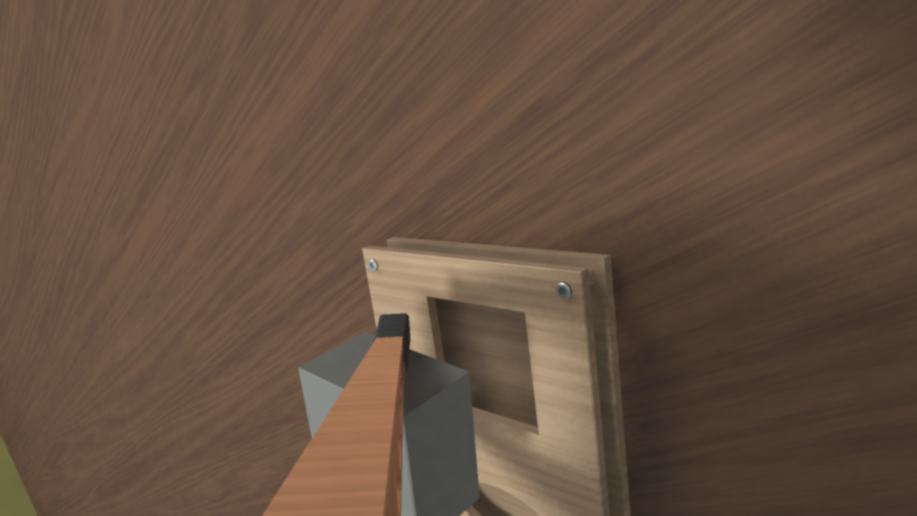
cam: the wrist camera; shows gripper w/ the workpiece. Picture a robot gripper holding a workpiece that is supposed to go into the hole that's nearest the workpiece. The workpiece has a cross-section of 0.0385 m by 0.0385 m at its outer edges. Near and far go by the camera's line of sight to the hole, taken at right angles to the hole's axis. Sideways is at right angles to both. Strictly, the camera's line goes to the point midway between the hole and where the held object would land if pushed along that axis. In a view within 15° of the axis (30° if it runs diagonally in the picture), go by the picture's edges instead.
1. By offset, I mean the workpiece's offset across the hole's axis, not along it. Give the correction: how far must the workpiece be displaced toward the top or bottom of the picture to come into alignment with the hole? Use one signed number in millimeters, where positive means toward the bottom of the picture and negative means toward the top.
-3 mm
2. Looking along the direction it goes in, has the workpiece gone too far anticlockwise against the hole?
No
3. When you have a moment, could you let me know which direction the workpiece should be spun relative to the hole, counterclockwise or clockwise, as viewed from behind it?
Counterclockwise
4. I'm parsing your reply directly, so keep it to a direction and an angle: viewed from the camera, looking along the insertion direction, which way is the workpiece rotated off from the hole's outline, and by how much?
clockwise 6.2°
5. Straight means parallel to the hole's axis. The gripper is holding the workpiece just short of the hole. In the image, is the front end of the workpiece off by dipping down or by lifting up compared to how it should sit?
up
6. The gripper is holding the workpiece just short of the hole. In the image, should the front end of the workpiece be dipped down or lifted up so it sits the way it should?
down
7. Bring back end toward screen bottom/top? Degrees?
Toward screen top, 1.8°
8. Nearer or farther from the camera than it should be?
nearer
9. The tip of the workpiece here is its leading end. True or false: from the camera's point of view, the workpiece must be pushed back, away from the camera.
True
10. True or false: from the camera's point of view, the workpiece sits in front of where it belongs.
True
